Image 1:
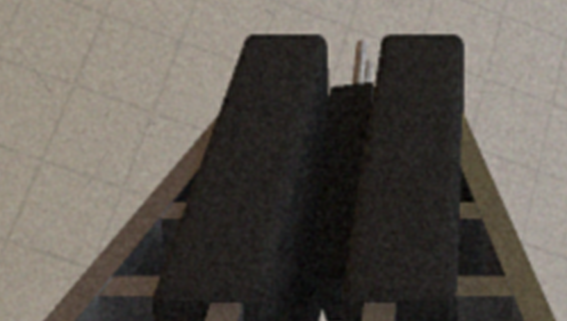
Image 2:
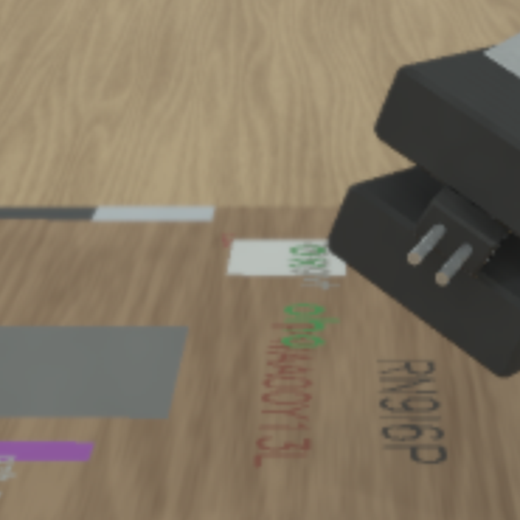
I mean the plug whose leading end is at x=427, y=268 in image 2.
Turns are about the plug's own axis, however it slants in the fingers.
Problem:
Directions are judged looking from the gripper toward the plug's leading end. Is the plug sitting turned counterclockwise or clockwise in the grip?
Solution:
Counterclockwise
